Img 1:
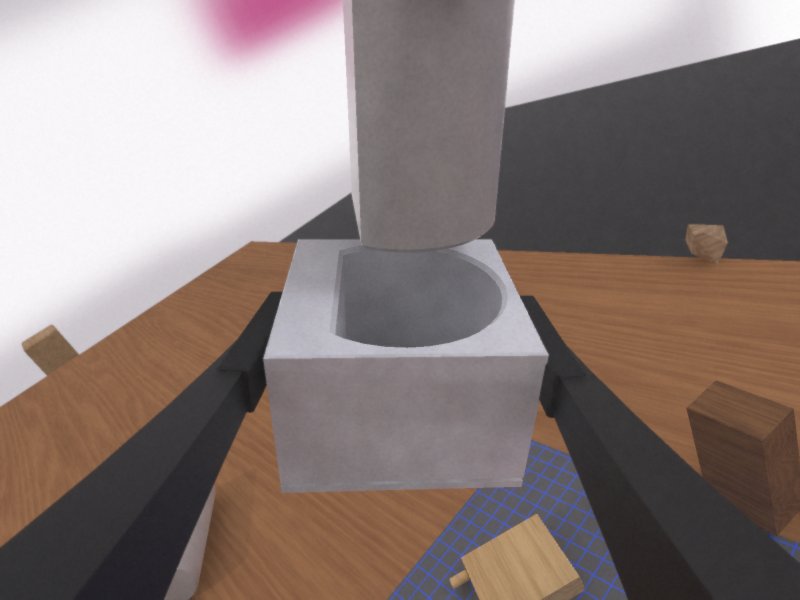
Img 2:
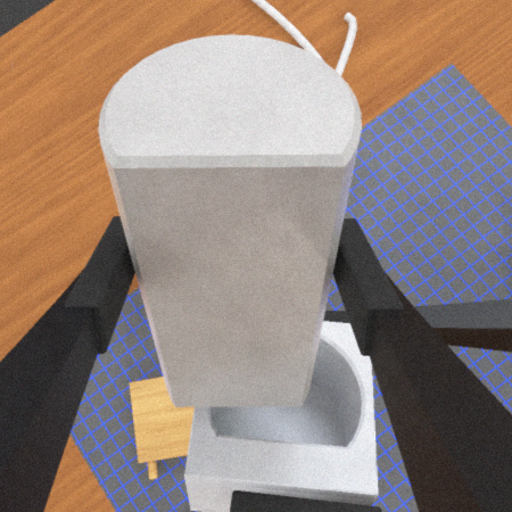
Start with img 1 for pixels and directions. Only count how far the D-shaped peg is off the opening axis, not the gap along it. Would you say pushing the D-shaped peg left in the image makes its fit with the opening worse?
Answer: No
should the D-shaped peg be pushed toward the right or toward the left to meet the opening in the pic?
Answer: toward the left
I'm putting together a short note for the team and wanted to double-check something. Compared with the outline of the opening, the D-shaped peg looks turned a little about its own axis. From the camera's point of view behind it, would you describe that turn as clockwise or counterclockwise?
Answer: Counterclockwise
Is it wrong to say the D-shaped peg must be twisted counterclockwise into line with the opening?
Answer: Yes
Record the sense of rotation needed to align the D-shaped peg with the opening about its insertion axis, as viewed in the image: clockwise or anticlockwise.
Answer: clockwise
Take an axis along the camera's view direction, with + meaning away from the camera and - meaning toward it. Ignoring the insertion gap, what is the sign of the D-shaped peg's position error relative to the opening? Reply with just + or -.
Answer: +
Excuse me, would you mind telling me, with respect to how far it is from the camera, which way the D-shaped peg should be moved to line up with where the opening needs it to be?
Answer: Nearer the camera
